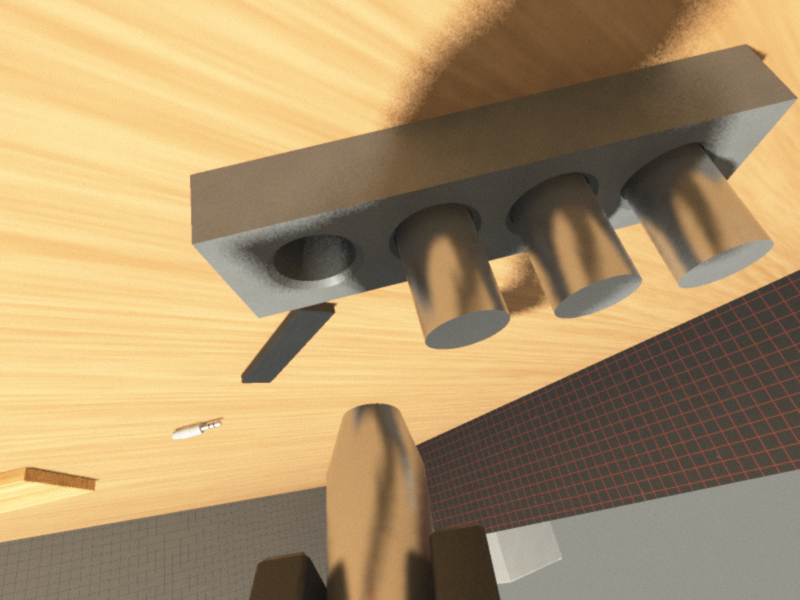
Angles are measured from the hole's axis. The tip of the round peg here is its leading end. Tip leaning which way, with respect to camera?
Away from the camera.
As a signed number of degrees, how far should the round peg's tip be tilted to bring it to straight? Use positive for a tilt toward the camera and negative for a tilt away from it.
+13°
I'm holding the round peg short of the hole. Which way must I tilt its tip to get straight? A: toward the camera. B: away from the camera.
A
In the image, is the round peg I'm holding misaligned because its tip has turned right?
Yes
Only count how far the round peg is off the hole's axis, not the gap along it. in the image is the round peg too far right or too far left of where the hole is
too far right
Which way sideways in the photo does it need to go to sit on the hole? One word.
left
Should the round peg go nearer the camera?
Yes
